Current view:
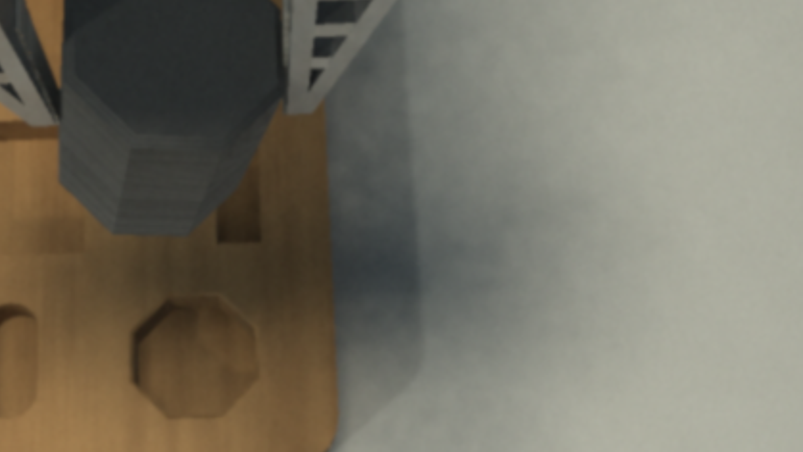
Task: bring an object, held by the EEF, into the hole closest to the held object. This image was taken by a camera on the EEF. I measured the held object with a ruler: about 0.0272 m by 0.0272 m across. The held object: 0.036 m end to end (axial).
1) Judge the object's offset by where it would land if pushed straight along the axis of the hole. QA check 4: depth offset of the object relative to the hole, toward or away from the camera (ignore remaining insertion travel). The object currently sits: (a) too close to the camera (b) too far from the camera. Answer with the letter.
b
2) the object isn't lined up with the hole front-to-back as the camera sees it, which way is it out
back, away from the camera
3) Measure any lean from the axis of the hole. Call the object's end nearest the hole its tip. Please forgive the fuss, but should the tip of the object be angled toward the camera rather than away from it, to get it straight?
Yes
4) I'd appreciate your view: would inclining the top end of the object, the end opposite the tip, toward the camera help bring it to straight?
No
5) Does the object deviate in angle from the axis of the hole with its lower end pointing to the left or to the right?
left
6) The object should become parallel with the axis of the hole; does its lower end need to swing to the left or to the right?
right
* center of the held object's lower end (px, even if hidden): (147, 153)
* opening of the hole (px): (194, 354)
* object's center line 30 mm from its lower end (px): (170, 63)
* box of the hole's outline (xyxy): [133, 295, 255, 415]
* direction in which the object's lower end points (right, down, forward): [-0.17, 0.19, 0.97]
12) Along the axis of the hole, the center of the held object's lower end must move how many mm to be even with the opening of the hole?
Hard to tell from nearly end-on: about 61 to 86 mm. A look from the side would settle it.
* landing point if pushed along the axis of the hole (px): (187, 304)
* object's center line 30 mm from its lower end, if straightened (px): (121, 54)
